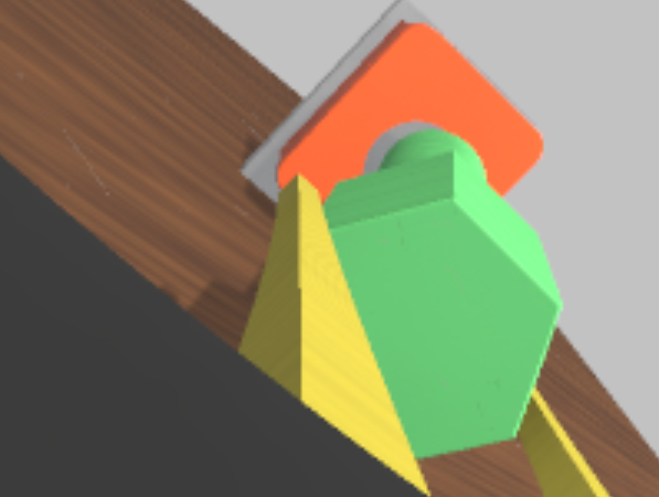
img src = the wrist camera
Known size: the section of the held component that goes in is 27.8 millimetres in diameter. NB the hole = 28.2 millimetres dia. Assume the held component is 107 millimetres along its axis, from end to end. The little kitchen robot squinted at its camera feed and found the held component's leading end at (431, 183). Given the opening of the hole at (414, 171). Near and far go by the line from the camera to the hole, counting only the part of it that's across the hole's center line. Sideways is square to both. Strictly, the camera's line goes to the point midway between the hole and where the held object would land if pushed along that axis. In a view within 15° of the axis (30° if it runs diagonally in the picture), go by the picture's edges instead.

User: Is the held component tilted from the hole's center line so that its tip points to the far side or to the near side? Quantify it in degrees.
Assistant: 11° to the far side
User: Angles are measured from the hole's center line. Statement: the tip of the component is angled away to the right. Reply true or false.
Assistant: true
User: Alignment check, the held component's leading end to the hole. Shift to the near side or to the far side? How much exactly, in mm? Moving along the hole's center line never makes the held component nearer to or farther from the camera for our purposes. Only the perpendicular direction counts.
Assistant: 0.7 mm to the far side
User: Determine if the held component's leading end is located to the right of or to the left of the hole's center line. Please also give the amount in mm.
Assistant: 2.4 mm right
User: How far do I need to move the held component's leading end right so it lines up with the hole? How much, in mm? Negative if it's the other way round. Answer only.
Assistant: -2.4
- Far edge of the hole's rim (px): (438, 212)
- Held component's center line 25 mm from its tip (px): (429, 205)
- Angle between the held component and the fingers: 13°
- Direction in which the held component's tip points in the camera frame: [0.22, -0.14, 0.97]
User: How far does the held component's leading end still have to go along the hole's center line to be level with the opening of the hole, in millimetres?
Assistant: Can't tell exactly from this far: roughly 0 to 20 mm. A closer look would help.
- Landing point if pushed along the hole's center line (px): (420, 165)
